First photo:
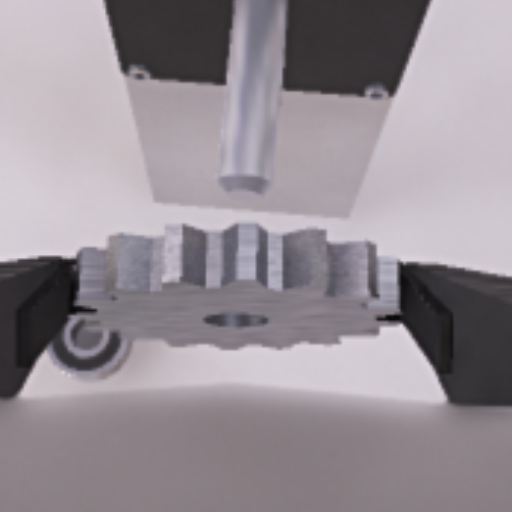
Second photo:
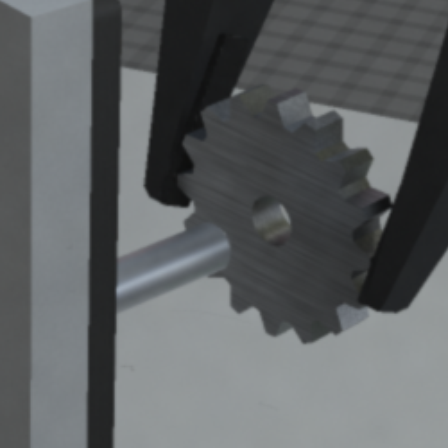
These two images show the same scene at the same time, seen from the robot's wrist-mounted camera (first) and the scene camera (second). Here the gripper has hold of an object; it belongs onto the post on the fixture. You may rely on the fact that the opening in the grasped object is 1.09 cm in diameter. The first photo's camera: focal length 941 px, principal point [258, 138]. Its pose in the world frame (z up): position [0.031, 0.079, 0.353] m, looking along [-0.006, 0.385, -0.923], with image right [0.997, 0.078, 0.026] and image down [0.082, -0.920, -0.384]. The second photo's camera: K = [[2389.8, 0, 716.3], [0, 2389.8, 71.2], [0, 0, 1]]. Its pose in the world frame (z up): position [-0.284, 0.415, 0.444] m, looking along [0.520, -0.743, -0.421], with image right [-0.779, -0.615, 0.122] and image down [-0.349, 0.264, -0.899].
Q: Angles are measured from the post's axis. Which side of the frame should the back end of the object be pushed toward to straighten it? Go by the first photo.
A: Left

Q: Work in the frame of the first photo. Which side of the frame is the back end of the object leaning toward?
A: Right

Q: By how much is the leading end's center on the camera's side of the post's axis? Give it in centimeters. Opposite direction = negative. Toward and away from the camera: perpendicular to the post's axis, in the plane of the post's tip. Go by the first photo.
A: +0.03

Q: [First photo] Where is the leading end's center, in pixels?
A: [237, 271]

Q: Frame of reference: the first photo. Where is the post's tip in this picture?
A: [244, 195]

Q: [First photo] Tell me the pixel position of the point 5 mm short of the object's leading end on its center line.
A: [236, 301]

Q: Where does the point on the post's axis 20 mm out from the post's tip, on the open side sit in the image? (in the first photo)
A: [233, 312]

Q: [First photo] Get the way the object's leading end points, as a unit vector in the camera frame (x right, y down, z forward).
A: [0.01, -0.92, 0.39]

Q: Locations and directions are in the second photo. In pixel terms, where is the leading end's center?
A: [271, 221]

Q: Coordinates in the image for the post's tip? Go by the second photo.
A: [221, 243]

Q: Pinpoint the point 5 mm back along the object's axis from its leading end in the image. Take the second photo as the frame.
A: [288, 212]

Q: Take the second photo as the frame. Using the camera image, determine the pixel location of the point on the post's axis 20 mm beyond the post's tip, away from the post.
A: [295, 212]

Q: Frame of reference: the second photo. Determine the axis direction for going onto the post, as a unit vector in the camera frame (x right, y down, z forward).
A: [-0.61, 0.26, -0.74]

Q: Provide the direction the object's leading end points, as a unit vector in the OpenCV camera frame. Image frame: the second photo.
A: [-0.56, 0.29, -0.78]

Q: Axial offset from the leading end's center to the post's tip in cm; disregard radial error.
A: 1.33 cm

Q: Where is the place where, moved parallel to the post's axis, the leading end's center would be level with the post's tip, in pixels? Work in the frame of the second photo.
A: [221, 241]

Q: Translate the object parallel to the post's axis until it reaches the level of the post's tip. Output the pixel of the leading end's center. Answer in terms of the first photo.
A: [243, 195]
